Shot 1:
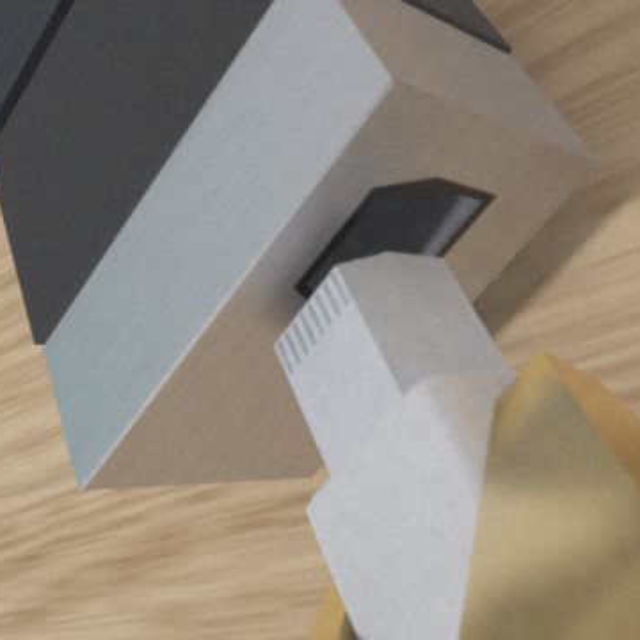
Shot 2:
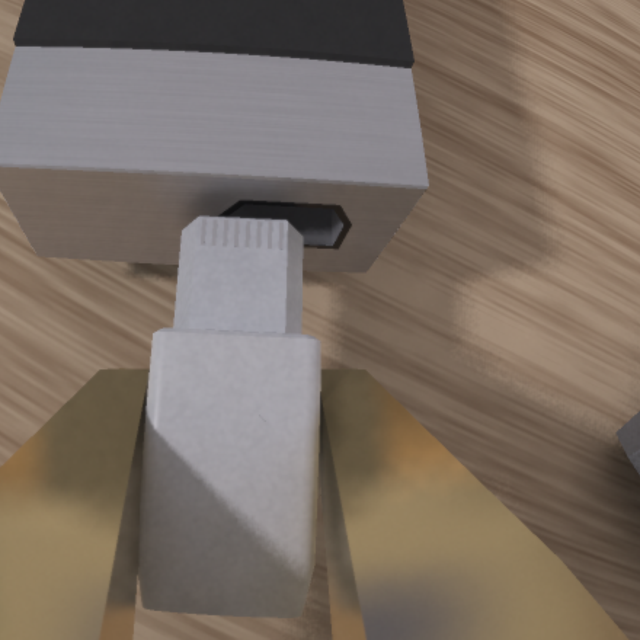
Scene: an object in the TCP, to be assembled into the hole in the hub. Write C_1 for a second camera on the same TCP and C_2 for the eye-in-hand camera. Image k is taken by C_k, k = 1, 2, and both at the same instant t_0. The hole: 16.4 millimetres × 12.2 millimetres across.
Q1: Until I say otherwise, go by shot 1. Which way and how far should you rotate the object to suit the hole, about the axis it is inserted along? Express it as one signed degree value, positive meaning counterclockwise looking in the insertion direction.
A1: -4°
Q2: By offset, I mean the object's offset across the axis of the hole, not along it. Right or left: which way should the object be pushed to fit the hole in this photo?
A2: It should be pushed to the right.
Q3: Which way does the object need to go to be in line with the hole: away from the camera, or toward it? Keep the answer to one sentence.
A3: It needs to go toward the camera.
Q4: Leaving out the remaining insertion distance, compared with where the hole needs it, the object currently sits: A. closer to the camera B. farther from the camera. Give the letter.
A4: B
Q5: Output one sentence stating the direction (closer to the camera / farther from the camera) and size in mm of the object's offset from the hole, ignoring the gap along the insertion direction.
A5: The object is 1.8 mm farther from the camera.
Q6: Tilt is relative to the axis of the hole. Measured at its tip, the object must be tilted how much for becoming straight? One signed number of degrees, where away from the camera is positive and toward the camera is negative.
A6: +2°
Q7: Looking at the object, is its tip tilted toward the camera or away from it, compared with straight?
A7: toward
